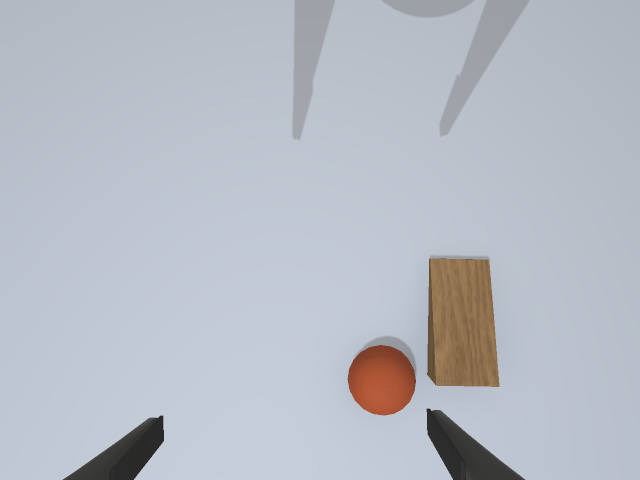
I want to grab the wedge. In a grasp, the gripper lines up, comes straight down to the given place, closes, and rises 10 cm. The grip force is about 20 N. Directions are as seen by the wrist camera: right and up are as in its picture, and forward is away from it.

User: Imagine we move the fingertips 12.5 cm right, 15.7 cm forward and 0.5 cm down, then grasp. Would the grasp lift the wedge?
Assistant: Yes.

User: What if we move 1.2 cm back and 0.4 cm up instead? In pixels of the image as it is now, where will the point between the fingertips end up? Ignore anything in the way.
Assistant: (293, 427)
